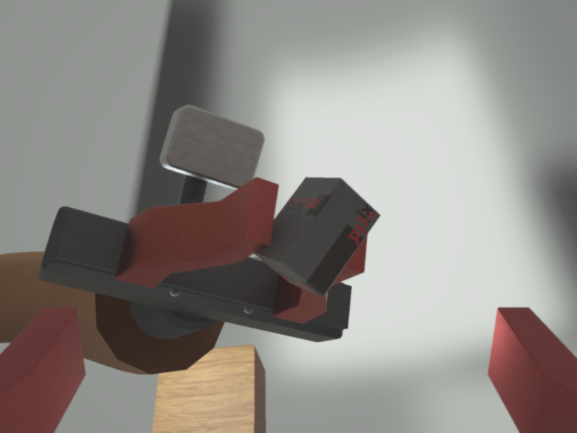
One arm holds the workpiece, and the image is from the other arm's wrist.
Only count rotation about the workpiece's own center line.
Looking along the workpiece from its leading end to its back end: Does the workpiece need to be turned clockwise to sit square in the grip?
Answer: no

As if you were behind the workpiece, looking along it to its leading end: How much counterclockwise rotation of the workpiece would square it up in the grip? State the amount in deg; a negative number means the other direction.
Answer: -22
